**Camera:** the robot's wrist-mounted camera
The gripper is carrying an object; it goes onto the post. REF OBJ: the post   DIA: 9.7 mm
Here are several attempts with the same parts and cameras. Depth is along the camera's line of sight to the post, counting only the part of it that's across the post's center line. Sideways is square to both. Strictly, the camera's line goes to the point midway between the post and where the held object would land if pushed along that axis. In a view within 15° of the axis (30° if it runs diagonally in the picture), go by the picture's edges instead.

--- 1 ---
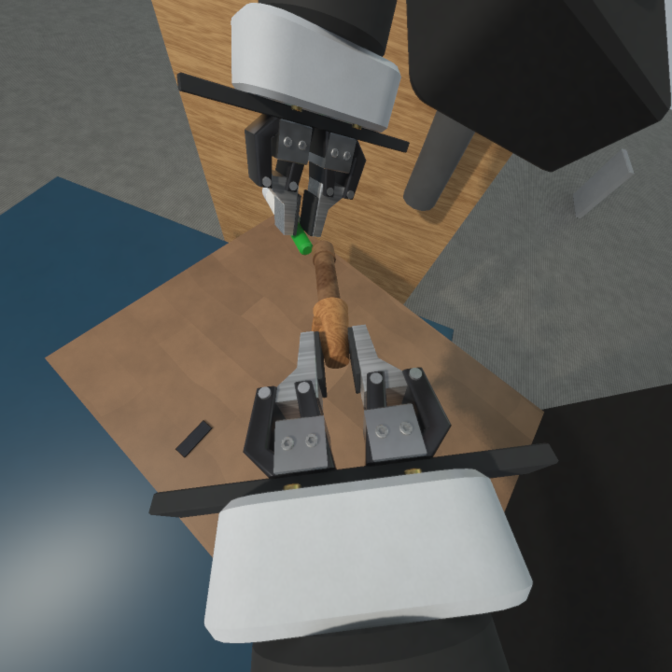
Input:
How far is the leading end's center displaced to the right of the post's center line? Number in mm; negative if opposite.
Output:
9
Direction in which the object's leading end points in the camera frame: [-0.10, -0.78, 0.62]

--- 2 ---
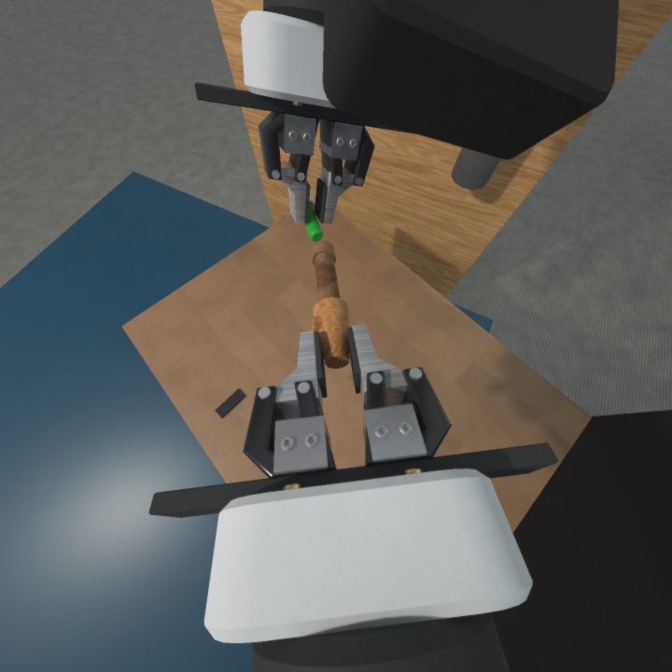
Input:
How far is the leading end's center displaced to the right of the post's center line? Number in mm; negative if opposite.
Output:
1
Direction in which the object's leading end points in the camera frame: [-0.10, -0.78, 0.62]

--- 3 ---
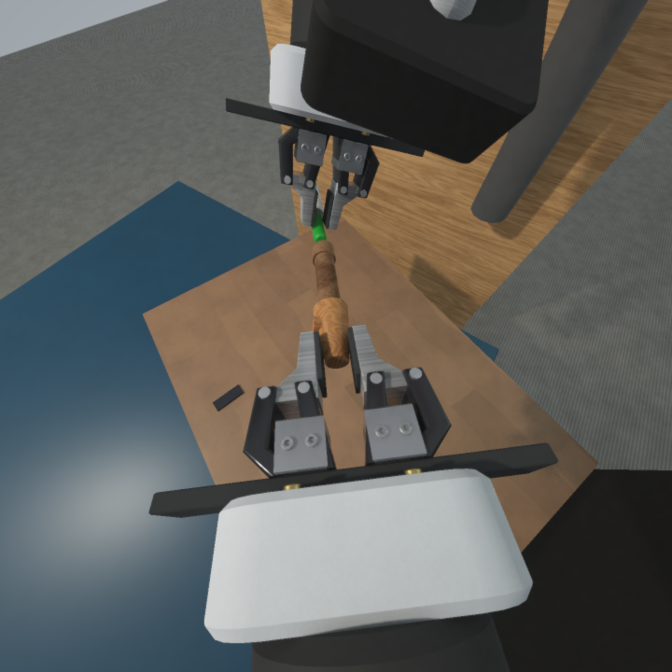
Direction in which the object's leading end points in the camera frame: [-0.10, -0.78, 0.62]

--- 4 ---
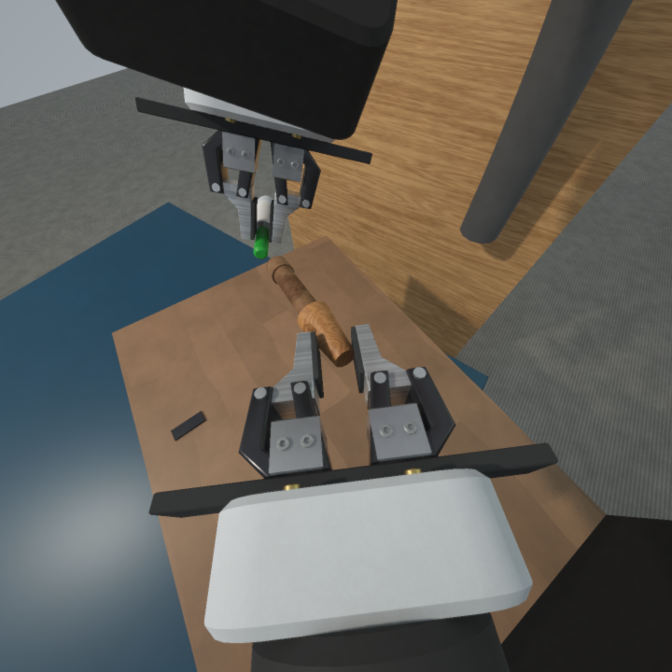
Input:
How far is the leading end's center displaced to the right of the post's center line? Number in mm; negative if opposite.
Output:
11
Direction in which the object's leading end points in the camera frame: [-0.49, -0.64, 0.60]
